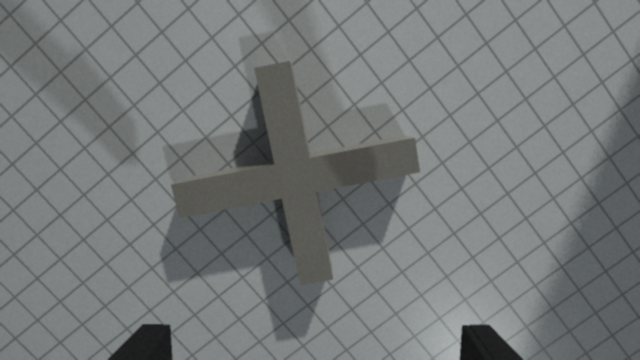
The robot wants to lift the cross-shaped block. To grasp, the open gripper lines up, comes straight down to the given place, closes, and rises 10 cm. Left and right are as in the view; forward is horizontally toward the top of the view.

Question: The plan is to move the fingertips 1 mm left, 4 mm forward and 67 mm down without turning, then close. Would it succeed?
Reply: Yes.

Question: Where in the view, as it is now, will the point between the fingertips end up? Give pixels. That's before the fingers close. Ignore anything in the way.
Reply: (313, 258)

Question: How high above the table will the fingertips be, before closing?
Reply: 8 mm

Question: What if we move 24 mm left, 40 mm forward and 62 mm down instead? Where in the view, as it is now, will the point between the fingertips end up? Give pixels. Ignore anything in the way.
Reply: (261, 181)
